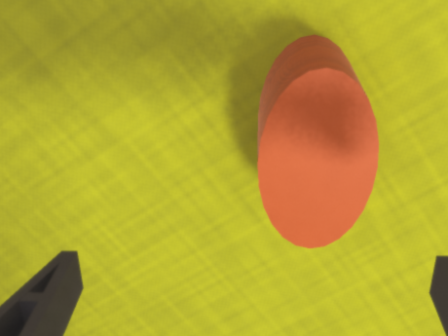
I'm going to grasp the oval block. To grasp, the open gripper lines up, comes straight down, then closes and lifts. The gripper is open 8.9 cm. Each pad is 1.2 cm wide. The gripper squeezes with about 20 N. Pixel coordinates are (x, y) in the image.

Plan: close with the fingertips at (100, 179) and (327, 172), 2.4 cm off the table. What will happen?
A finger hits the oval block on the way in.
